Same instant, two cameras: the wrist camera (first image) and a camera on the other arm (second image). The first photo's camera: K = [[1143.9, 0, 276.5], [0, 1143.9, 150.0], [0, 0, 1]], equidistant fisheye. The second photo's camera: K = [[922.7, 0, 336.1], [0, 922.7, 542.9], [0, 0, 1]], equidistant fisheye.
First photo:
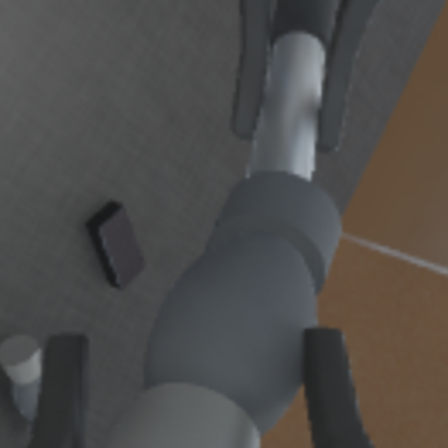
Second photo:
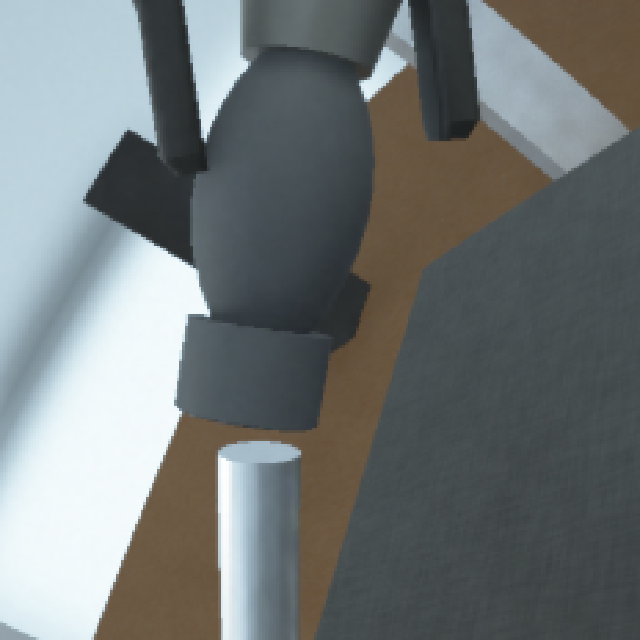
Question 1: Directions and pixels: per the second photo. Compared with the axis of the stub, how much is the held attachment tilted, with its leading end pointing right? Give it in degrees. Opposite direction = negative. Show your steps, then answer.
Leading end at (245, 415)
30 mm back along its center line: (291, 147)
If it were straight, that would be at (247, 141)
The difference has a component of 44.3 px right
At about 9.43 px/mm, that's 44.3 / 9.43 = 4.7 mm
Its tail end leans asin(4.7 / 30) = 9° that way, so its leading end points left
Final answer: -9
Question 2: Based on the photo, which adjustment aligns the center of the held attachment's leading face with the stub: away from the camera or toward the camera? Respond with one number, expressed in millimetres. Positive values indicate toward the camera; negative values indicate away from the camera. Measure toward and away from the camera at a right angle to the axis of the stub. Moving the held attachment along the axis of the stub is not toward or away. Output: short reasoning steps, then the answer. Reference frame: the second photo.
The second photo: leading end at (245, 415), stub at (259, 452)
The first photo: leading end at (283, 218), stub at (268, 245)
Let g be the gap along the axis, d the offset away from the second photo's camera, and s the offset to the right in the second photo
s ≈ -1.6 mm
In the second photo it looks 4.1 mm out along the axis: 0.96 g + 0.27 d = 4.1
In the first photo it looks -4.0 mm out along the axis: 0.59 g + 0.81 d + 0.01 s = -4.0
Solving: g = 7.1 mm, d = -10.1 mm
Final answer: -10.1
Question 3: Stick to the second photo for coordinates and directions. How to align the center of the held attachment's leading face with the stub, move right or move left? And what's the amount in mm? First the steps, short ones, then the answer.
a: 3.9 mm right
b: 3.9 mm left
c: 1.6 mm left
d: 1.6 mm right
Leading end at (245, 415), stub at (259, 452)
Gap along the axis ≈ 7.0 mm
Pushed straight on, it lands at (245, 476)
Its miss has a component of 13.2 px left
Scale that way ≈ 8.48 px/mm
Offset = 13.2 / 8.48 = 1.6 mm
Final answer: d
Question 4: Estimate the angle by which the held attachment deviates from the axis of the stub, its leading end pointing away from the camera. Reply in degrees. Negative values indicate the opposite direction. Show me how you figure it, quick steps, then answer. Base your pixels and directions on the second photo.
If it were straight, the held attachment would be seen about 77° from end-on
It's seen about 81° from end-on
Its tail end leans 81 - 77 = 4° away from the camera, so its leading end points toward the camera
Final answer: -4
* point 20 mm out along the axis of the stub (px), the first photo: (254, 333)
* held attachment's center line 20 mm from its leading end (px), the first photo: (243, 314)
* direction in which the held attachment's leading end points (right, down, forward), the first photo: [0.25, -0.55, 0.80]
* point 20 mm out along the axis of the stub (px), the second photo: (259, 289)
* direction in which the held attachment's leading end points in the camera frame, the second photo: [-0.17, 0.95, 0.27]
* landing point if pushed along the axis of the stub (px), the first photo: (287, 190)
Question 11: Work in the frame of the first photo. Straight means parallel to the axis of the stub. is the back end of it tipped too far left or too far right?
left
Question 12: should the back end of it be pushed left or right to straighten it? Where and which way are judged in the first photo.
right
